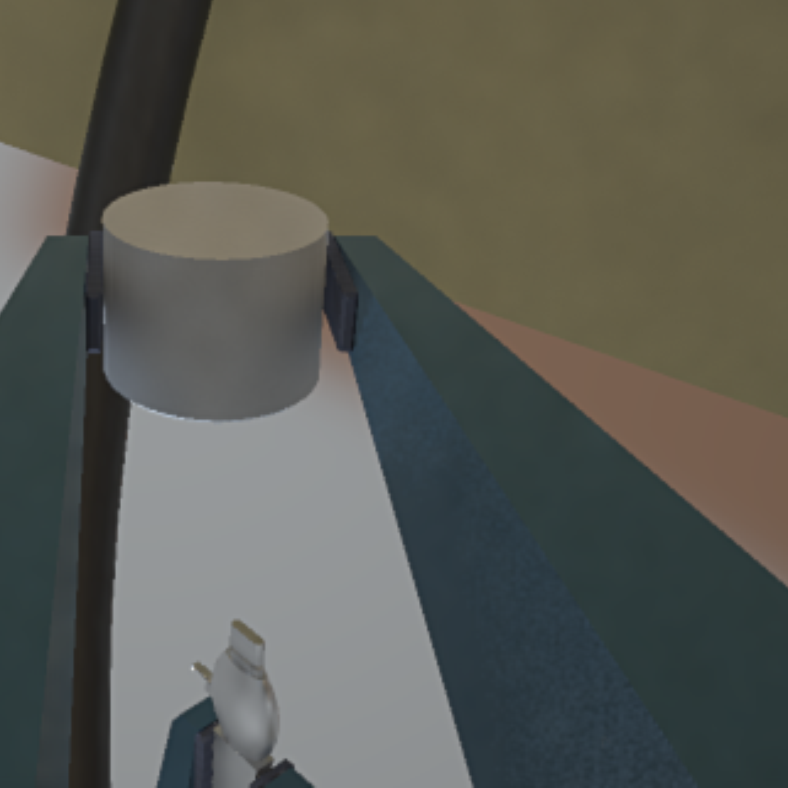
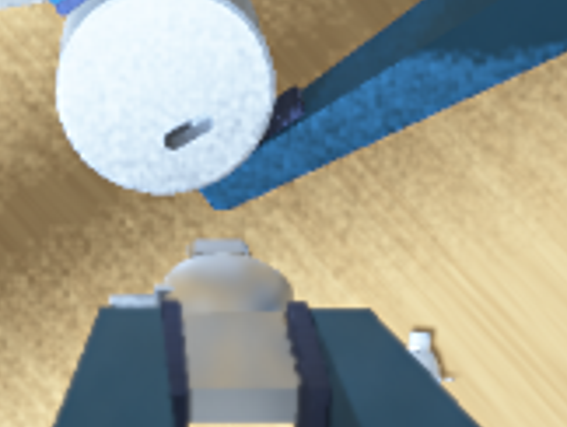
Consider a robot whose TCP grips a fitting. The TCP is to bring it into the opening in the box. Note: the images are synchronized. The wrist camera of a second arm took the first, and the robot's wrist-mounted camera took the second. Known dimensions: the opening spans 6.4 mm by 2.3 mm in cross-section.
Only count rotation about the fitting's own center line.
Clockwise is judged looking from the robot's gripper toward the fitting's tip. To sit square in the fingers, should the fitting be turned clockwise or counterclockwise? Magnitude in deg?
Clockwise, 1 deg
